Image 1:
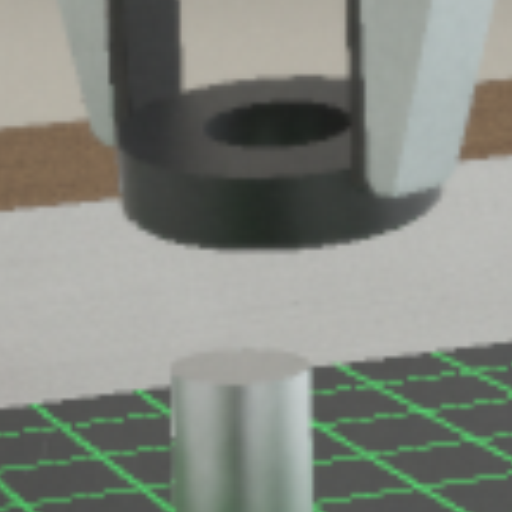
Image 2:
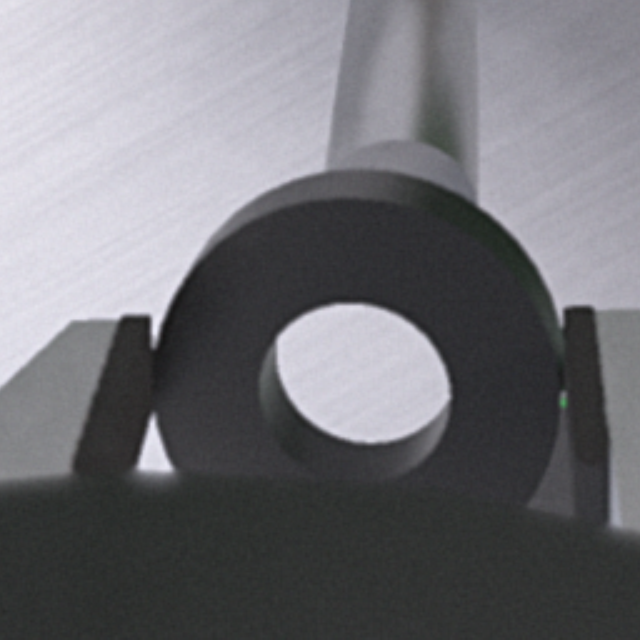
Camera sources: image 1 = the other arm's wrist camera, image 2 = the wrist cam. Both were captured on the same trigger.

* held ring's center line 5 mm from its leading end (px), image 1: [278, 131]
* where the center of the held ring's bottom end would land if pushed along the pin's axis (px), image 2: [376, 258]
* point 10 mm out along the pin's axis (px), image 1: [236, 234]
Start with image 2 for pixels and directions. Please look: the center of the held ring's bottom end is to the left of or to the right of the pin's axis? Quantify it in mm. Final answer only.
1.2 mm left
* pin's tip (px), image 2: [398, 213]
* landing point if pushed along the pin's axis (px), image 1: [285, 361]
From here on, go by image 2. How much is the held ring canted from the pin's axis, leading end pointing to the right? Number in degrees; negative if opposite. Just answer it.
6
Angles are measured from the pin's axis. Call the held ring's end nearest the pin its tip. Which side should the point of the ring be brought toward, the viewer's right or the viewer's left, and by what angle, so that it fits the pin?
The viewer's left, 6°
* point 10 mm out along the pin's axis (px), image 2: [393, 287]
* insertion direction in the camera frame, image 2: [-0.01, -0.31, 0.95]
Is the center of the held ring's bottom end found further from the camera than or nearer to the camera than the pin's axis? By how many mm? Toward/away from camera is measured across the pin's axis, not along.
3.3 mm further
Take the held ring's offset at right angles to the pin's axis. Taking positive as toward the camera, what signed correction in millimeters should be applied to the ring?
+3.3 mm
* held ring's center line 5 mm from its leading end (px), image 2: [355, 390]
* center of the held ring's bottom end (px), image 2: [367, 356]
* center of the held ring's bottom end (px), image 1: [282, 196]
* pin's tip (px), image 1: [239, 366]
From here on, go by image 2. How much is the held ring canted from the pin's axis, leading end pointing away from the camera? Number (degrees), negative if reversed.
6
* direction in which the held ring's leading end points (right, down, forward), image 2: [0.08, -0.20, 0.98]
